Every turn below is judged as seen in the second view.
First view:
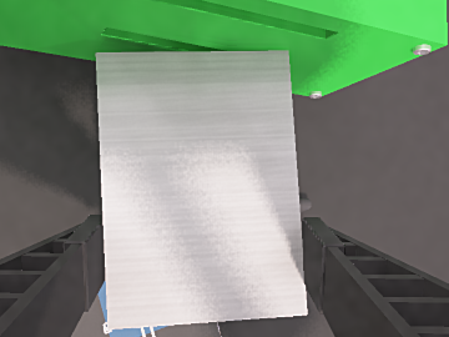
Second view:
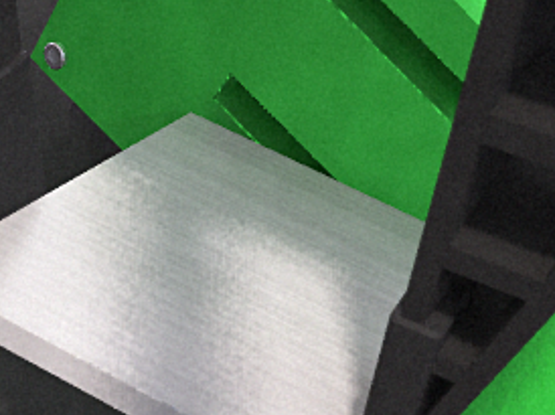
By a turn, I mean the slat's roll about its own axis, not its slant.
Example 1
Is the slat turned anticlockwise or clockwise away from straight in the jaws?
clockwise
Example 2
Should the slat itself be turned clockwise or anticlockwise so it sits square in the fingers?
anticlockwise
